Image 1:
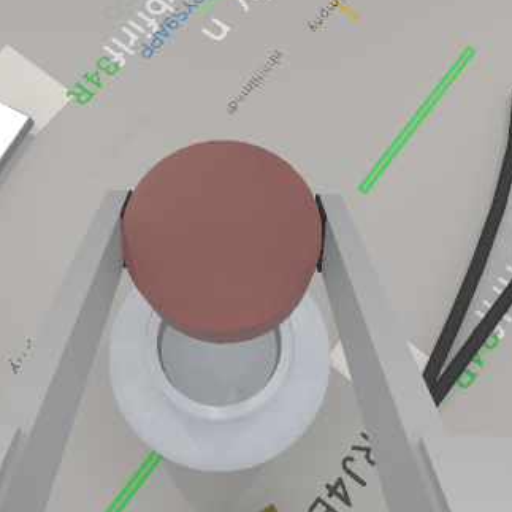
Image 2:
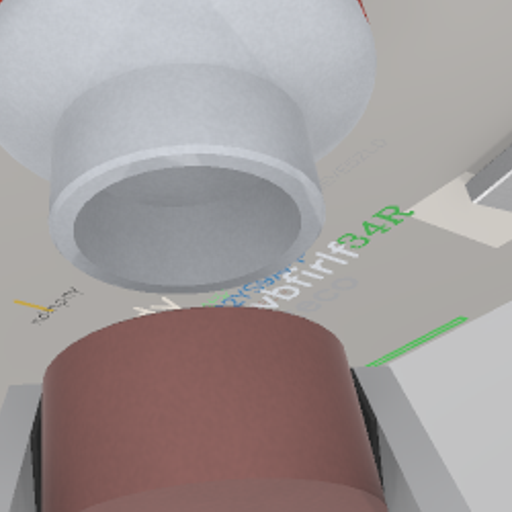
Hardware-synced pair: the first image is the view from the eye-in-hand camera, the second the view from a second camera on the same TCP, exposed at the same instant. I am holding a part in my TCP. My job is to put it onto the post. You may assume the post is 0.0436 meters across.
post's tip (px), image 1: (219, 342)
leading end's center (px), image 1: (224, 254)
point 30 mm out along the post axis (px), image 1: (219, 325)
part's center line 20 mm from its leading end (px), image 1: (221, 232)
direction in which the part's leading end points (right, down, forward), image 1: [0.05, 0.30, 0.95]
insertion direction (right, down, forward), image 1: [0.01, 0.30, 0.95]
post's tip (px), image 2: (186, 231)
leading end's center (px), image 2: (193, 376)
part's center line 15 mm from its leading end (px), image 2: (207, 484)
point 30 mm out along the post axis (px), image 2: (206, 449)
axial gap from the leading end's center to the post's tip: 12.7 mm
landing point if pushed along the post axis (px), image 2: (187, 298)
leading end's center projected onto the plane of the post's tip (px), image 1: (223, 266)
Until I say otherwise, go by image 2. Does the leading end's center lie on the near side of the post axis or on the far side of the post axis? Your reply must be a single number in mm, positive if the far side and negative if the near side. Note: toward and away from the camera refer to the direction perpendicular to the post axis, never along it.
22.4
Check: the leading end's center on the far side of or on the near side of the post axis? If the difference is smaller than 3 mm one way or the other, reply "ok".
far side
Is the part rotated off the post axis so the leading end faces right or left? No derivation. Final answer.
left
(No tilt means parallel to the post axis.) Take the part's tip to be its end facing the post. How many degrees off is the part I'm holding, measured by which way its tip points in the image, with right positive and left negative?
-3°
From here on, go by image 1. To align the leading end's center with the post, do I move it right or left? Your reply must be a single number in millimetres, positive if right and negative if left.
-1.4
